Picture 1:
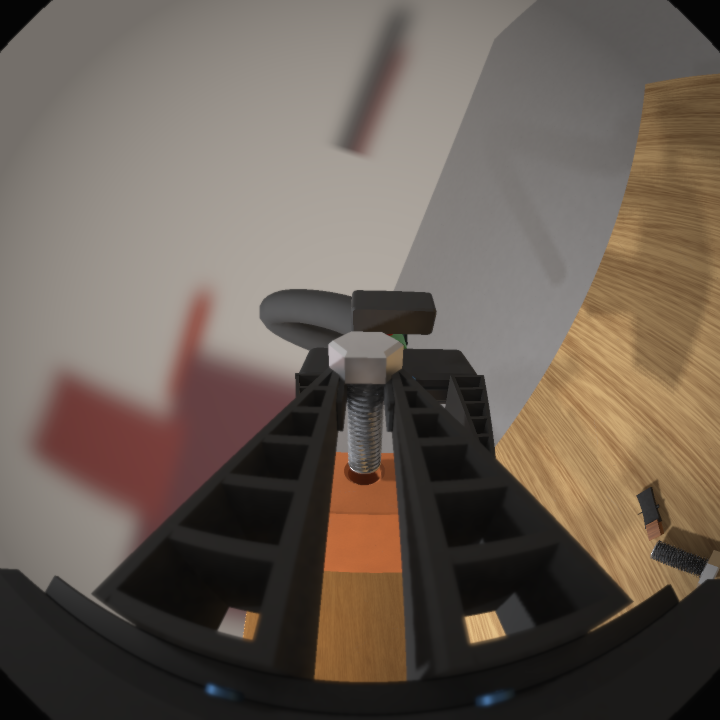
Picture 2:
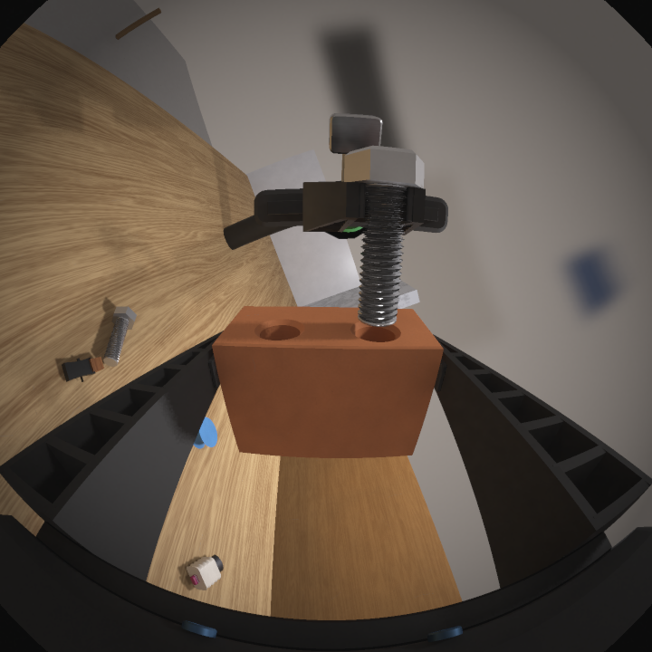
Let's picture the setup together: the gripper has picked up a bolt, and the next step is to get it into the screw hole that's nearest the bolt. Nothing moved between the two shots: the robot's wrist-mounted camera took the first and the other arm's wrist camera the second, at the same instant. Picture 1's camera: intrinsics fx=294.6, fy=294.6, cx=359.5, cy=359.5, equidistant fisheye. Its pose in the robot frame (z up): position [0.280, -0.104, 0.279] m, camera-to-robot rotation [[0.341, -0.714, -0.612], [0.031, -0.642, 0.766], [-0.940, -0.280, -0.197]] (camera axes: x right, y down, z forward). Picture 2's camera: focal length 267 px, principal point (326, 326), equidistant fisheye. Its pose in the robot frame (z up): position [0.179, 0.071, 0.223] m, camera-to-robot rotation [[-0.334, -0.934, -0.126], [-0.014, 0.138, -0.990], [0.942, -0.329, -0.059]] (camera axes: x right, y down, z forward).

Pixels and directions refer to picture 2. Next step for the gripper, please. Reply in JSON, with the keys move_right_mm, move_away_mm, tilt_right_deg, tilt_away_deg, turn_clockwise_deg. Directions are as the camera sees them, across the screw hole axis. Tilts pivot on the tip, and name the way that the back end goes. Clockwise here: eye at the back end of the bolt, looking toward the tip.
{"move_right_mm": 0.0, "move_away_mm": 0.0, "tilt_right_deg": 0, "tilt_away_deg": 0, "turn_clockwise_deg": 0}
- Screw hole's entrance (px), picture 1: (364, 470)
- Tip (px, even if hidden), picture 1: (364, 463)
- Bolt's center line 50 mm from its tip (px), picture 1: (365, 371)
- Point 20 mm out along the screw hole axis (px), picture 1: (364, 439)
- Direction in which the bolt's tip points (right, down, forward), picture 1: [0.00, 0.92, 0.40]
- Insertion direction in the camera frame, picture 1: [0.00, 0.92, 0.40]
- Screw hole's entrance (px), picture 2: (375, 330)
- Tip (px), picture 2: (376, 319)
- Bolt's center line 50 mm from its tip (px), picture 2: (384, 188)
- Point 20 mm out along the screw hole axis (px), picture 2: (380, 282)
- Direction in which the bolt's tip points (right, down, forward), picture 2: [-0.01, 0.91, 0.41]
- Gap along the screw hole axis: 4.8 mm
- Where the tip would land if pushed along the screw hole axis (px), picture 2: (375, 330)
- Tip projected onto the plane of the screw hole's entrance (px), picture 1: (364, 470)
